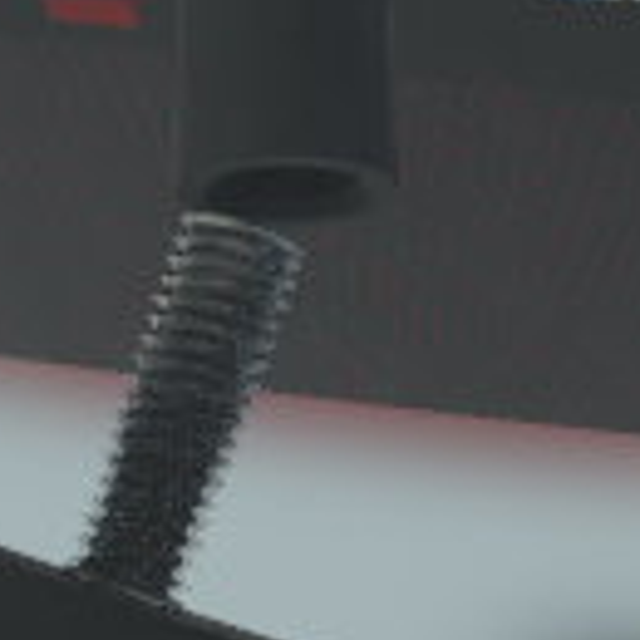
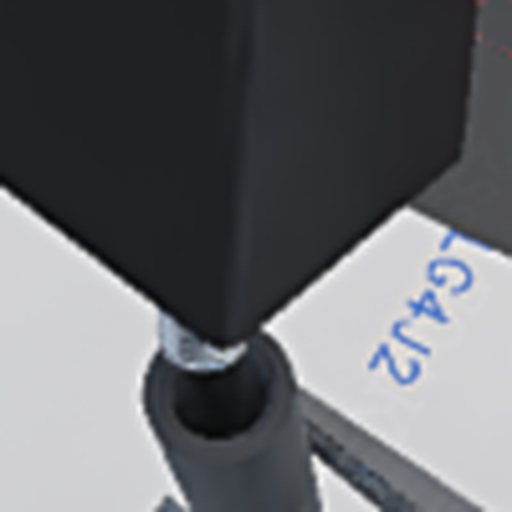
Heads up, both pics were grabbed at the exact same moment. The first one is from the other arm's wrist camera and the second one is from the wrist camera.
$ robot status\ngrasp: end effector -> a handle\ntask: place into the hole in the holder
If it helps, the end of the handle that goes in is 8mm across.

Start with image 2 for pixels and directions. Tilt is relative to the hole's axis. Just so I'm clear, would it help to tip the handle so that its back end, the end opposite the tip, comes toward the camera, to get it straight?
Yes
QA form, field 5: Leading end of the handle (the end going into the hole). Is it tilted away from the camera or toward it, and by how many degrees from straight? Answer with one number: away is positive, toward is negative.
-13°
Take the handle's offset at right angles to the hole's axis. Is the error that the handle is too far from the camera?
Yes
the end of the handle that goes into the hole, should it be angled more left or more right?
right
